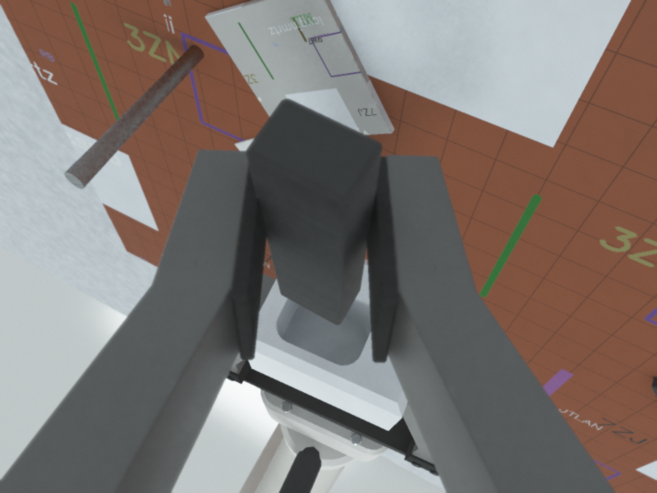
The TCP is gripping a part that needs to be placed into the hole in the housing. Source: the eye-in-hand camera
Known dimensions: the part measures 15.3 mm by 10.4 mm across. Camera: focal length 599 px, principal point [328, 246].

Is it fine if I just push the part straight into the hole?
No. Twist the part 6° counterclockwise, as seen from its back end. Then slide it straight in.
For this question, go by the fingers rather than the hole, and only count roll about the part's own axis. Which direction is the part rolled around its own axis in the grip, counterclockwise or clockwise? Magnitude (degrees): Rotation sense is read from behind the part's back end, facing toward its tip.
Clockwise, 29°
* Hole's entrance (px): [325, 320]
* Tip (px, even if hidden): [320, 291]
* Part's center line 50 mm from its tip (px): [315, 183]
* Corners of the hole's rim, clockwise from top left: [300, 273], [380, 307], [353, 371], [269, 334]
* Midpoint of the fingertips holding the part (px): [317, 188]
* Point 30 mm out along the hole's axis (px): [329, 280]
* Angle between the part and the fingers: 71°
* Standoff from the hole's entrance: 23.7 mm
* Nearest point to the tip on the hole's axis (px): [328, 290]
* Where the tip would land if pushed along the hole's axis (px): [318, 321]
